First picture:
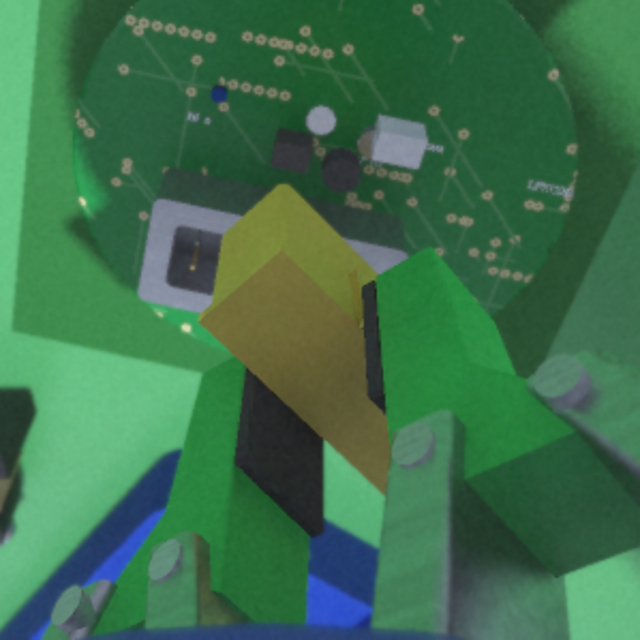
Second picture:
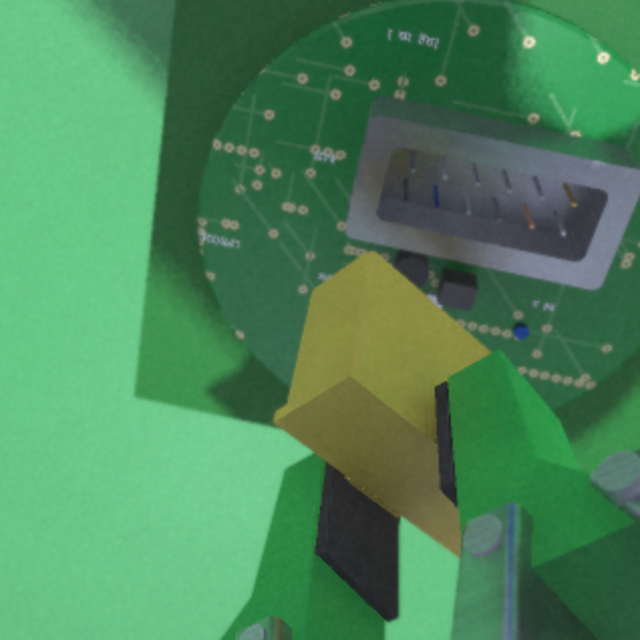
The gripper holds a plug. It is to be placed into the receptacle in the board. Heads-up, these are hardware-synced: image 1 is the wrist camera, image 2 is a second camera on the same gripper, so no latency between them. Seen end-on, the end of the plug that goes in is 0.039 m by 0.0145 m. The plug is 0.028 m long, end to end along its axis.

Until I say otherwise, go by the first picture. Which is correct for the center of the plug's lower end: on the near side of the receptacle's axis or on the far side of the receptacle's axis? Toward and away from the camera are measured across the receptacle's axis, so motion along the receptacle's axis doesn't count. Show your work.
The first picture: leading end at (334, 289), receptacle at (268, 276)
The second picture: leading end at (421, 339), receptacle at (489, 205)
Let g be the gap along the axis, d the offset away from the first picture's camera, and s the offset to the right in the first picture
s ≈ 11.7 mm
In the first picture it looks 0.8 mm out along the axis: 0.6 g + 0.8 d - 0.05 s = 0.8
In the second picture it looks 19.4 mm out along the axis: 0.42 g - 0.86 d - 0.27 s = 19.4
Solving: g = 22.6 mm, d = -15.2 mm
So: Near side
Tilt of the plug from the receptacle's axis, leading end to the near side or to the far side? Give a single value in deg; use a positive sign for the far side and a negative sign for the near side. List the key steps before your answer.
If it were straight, the plug would be seen about 37° from end-on
It's seen about 27° from end-on
Its rear end leans 37 - 27 = 10° to the near side, so its leading end points to the far side
So: 10
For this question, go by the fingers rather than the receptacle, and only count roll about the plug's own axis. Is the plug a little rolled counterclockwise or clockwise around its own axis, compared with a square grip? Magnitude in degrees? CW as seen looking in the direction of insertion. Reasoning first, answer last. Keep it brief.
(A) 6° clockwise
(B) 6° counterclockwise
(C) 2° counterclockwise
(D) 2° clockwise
Across its leading end, its midline runs from (301, 316) to (367, 262)
Square in the fingers, that would run from (298, 313) to (370, 265)
So it's rolled about 6° counterclockwise
So: B
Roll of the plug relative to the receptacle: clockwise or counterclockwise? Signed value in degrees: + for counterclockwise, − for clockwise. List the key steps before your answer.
Across its leading end, its midline runs from (301, 316) to (367, 262)
Matched to the receptacle, that would run from (323, 328) to (344, 250)
So it's rolled about 34° clockwise
So: -34
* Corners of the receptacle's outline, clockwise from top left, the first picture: (176, 223), (377, 267), (357, 327), (164, 285)
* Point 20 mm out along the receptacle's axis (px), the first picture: (261, 345)
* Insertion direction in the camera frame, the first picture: [0.11, -0.45, 0.89]
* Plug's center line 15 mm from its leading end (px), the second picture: (417, 407)
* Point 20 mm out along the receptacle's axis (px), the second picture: (501, 257)
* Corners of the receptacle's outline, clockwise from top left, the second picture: (393, 145), (611, 191), (582, 263), (374, 219)
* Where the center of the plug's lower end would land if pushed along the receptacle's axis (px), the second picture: (419, 274)
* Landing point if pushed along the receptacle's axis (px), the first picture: (333, 215)
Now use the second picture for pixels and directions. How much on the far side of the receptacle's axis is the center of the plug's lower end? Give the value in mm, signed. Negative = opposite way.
12.6
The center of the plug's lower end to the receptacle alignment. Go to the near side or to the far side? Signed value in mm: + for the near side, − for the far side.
12.6
